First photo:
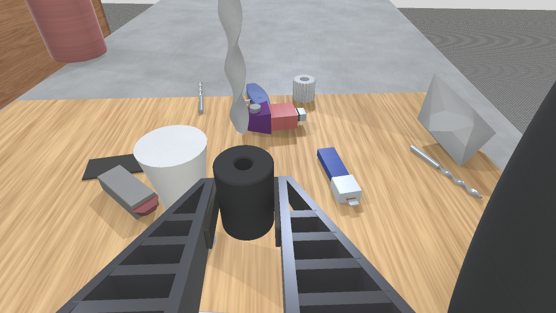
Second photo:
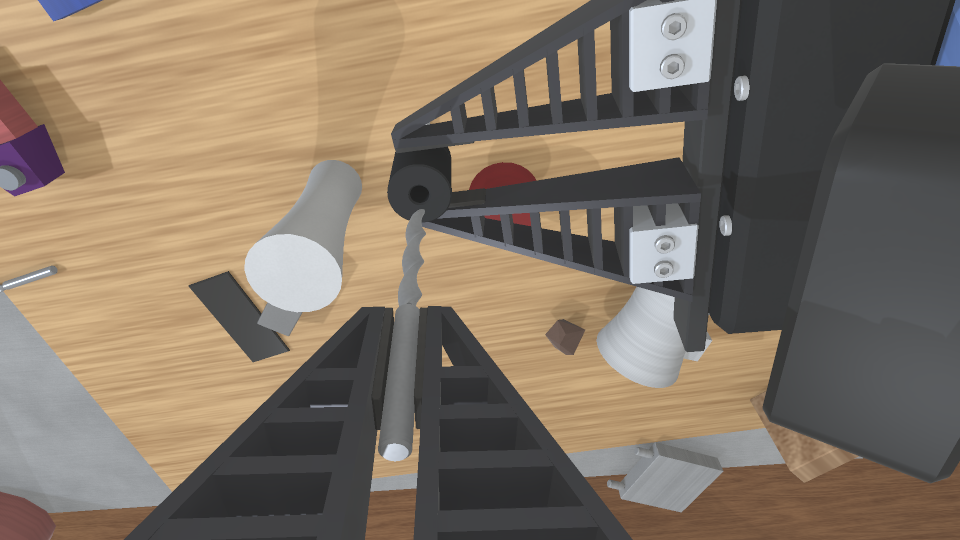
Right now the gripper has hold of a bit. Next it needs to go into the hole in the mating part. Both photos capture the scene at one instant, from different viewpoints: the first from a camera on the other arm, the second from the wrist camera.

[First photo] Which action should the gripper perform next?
It's lined up and straight, so push it straight in.
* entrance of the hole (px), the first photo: (243, 162)
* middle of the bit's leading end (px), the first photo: (240, 129)
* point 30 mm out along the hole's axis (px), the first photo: (233, 52)
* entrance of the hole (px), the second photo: (419, 195)
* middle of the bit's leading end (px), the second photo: (417, 215)
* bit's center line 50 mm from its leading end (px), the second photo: (403, 365)
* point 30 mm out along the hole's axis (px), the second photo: (413, 259)
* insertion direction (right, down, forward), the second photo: [-0.05, -0.56, 0.83]
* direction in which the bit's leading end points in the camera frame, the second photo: [-0.05, -0.56, 0.83]
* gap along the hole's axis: 0.011 m
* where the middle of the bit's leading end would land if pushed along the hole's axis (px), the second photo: (419, 195)
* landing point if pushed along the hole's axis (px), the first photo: (243, 162)
